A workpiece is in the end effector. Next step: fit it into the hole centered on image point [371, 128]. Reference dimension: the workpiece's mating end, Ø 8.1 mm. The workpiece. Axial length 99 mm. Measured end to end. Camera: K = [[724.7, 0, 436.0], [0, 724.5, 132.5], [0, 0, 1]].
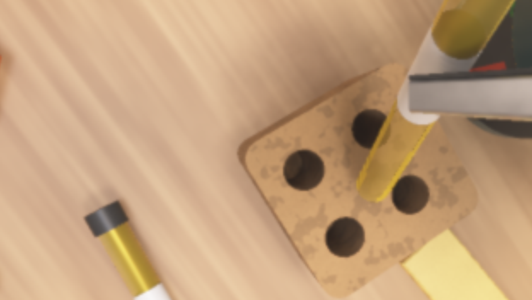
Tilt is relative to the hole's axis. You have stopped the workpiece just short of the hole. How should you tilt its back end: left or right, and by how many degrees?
Right, 2°
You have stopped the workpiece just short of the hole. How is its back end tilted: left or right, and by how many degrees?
Left, 2°
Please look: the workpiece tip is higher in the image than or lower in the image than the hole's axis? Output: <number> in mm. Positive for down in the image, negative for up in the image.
13.5
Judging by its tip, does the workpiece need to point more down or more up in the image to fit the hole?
up
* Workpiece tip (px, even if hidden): (372, 186)
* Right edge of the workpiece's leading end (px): (388, 186)
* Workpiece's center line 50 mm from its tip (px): (421, 100)
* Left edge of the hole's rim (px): (351, 128)
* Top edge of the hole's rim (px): (371, 108)
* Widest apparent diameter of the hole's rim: 40 px
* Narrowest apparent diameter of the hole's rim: 39 px
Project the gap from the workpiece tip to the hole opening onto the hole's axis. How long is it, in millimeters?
Can't tell exactly from nearly end-on: roughly 0 to 9 mm. A look from the side would settle it.
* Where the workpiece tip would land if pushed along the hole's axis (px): (367, 184)
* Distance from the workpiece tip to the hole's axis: 13.5 mm
